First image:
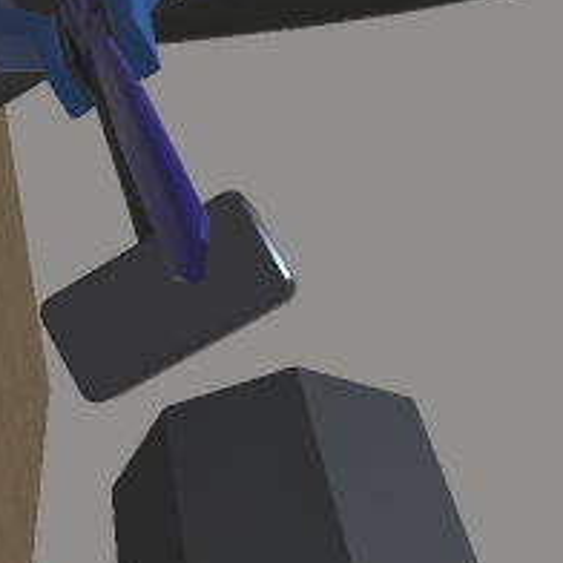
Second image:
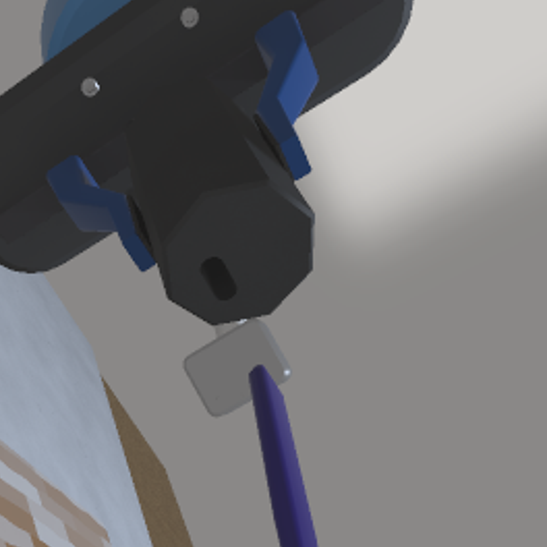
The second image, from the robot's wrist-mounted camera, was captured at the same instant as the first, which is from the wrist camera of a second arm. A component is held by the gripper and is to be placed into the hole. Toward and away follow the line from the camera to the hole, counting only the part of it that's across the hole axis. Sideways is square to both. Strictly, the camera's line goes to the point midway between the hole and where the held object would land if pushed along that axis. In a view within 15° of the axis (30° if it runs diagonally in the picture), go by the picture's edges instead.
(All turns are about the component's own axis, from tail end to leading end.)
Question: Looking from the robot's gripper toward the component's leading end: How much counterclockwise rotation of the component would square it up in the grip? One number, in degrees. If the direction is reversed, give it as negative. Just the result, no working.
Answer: -31.9
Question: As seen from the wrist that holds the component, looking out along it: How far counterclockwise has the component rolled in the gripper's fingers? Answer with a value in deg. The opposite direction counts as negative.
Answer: 31.9
